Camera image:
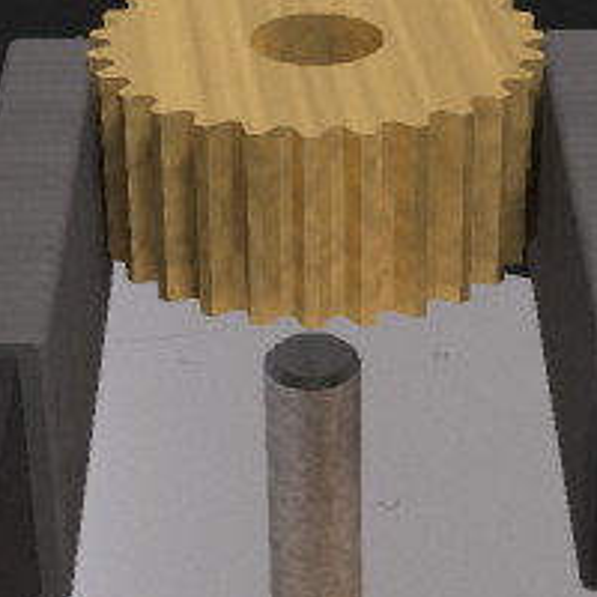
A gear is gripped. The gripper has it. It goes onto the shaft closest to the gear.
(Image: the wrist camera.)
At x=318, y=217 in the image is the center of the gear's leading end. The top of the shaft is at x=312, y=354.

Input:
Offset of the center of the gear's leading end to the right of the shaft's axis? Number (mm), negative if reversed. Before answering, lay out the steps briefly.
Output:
Lower end at x=318, y=217, shaft at x=312, y=354
Gap along the axis ≈ 11.0 mm
Pushed straight on, it lands at x=320, y=355
Its miss has a component of 8.5 px right
Scale that way ≈ 14.67 px/mm
Offset = 8.5 / 14.67 = 0.6 mm
Answer: 0.6
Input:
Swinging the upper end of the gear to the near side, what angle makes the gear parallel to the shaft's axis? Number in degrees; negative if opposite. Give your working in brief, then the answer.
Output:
If it were straight, the gear would be seen about 59° from end-on
It's seen about 62° from end-on
Its upper end leans 62 - 59 = 3° to the far side, so its lower end points to the near side
Answer: 3
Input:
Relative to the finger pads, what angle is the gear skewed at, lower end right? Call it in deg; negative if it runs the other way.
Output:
0
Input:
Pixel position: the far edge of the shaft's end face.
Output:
x=311, y=332
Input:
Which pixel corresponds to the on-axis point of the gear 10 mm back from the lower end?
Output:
x=317, y=78
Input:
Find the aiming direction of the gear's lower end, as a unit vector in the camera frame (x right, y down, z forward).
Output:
[0.00, 0.89, 0.45]
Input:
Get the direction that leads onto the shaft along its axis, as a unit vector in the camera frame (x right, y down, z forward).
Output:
[0.01, 0.86, 0.51]
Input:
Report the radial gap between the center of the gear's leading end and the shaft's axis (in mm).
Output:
0.6 mm
